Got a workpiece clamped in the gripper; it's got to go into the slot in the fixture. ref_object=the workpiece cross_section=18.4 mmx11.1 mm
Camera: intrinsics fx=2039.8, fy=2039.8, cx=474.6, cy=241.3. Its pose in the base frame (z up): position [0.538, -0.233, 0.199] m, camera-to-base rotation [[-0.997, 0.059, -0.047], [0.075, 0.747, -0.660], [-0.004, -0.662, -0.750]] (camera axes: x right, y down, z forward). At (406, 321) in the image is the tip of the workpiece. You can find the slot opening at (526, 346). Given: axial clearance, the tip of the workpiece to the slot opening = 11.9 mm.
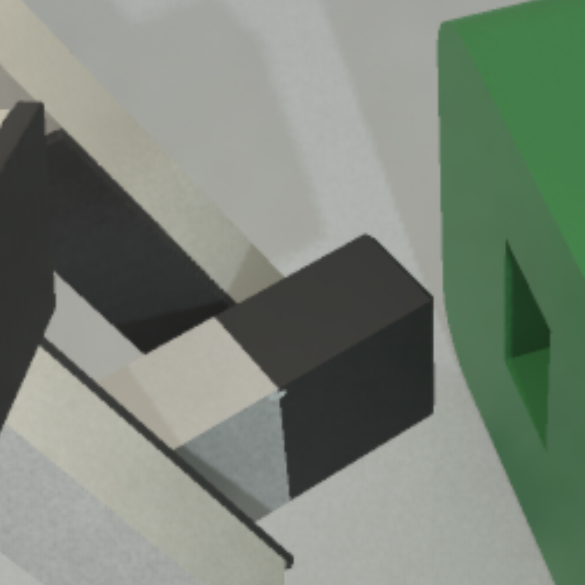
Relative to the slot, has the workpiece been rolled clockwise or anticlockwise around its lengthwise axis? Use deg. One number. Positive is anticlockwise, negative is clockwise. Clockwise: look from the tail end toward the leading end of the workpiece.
0
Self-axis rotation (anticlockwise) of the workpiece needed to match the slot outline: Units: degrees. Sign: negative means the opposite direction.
0
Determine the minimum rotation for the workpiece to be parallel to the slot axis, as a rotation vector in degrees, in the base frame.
[0, 1, -18]
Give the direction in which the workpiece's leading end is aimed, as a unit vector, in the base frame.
[-0.83, -0.55, -0.01]
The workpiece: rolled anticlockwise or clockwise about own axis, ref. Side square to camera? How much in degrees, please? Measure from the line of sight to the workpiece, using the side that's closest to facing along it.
34° anticlockwise
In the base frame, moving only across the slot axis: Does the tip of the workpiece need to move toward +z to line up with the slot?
No
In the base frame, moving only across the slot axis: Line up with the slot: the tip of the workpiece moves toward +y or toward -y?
+y
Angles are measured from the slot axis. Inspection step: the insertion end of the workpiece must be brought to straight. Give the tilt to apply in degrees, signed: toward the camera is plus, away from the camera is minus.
12°
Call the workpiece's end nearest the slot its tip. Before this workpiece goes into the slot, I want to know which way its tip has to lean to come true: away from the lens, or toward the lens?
Toward the lens
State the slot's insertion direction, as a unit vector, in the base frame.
[-0.97, -0.26, 0.00]
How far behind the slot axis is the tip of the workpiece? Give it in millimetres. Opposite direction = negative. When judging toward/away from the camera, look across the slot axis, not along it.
-1.7
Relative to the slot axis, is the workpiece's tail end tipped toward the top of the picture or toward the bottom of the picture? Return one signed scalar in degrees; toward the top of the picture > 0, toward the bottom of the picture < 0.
-14
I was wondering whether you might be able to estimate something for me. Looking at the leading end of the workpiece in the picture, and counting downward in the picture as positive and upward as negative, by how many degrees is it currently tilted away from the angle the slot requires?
-14°
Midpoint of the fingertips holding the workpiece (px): (246, 479)
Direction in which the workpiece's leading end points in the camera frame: [0.79, -0.45, 0.41]
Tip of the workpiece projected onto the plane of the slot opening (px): (514, 291)
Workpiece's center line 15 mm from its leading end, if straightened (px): (264, 360)
